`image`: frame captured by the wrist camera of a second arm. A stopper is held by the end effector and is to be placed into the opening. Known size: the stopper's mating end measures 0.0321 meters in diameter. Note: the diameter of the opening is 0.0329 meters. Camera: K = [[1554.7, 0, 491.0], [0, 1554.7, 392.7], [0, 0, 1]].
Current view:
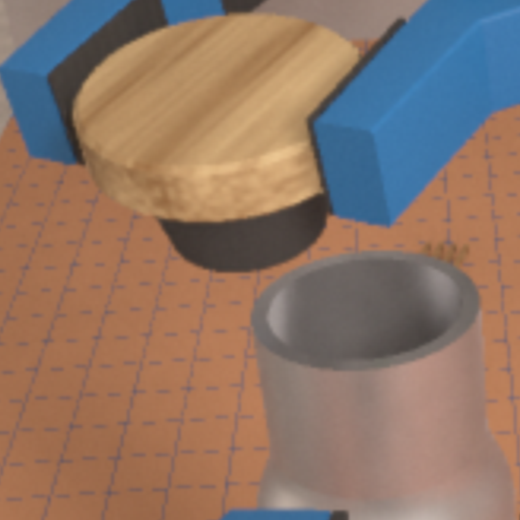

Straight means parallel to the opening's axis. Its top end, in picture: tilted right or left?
left

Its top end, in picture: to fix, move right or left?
right

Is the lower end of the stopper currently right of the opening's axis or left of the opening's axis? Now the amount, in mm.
17.3 mm left

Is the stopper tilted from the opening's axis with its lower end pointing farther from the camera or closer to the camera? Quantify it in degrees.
8° farther

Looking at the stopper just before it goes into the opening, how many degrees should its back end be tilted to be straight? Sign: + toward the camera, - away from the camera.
-8°
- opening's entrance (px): (365, 306)
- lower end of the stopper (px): (249, 224)
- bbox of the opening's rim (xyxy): [268, 258, 462, 360]
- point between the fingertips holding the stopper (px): (187, 145)
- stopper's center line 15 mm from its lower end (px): (233, 146)
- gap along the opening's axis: 17.1 mm
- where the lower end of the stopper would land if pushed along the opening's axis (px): (262, 313)
